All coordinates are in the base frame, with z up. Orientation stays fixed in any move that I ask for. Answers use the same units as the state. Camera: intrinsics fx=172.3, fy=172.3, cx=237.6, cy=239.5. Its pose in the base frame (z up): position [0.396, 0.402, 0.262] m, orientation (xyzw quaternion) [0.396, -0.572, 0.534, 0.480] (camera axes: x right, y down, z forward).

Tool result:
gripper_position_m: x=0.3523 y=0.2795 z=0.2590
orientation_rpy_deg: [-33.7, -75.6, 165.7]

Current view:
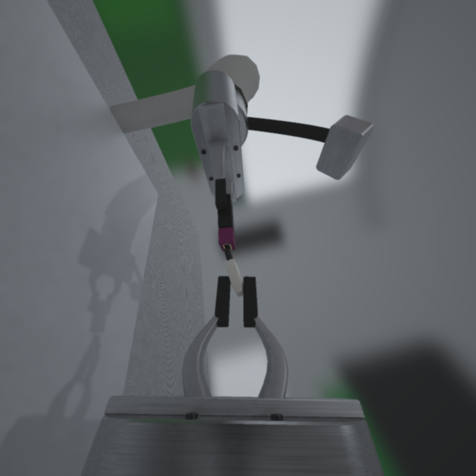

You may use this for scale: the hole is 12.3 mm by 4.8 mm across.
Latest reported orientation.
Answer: [-33.7, -75.6, 165.7]

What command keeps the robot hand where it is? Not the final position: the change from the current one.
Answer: x=0.0000 y=0.0000 z=0.0000
